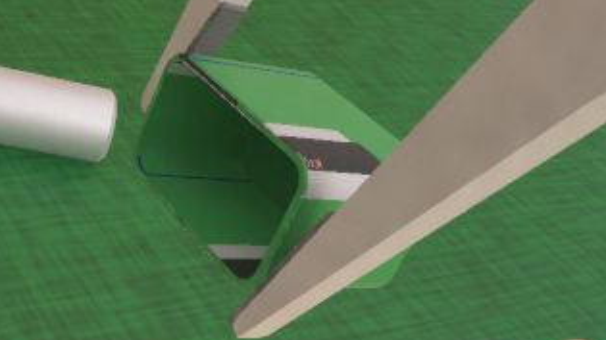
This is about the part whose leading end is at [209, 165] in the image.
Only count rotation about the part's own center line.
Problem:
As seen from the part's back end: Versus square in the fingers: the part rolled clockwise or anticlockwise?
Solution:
clockwise
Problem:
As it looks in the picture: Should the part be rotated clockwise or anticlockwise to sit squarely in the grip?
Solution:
clockwise
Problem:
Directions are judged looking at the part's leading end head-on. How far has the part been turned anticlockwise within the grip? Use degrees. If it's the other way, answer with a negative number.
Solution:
18
